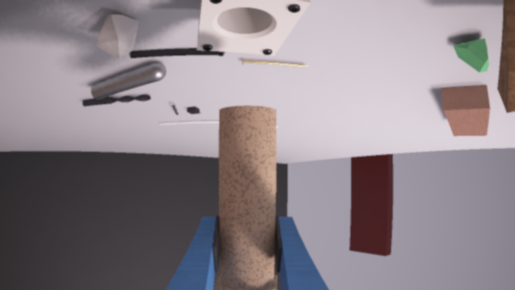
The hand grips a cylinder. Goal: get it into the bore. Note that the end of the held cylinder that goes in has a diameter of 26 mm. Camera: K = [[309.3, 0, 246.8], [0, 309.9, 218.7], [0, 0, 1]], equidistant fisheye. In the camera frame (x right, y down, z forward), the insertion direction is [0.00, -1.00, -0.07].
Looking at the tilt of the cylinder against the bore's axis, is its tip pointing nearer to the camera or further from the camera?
nearer
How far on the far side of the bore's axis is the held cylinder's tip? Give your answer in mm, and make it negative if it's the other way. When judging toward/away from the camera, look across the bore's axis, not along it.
5.1
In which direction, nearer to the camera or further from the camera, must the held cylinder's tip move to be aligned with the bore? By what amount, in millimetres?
nearer, 5.1 mm
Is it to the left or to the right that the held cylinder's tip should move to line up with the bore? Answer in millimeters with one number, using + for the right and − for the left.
-1.6
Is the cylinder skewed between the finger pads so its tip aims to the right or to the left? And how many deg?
right, 0.2°
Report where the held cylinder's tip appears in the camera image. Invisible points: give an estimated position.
(247, 110)
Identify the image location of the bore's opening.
(244, 24)
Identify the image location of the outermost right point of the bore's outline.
(272, 25)
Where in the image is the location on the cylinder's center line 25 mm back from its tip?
(247, 164)
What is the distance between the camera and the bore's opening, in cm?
15.6 cm
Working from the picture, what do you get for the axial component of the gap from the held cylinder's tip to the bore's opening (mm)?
42.9 mm
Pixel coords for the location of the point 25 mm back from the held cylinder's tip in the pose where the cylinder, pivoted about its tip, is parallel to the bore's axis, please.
(247, 164)
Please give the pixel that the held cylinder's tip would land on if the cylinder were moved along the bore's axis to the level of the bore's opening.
(247, 29)
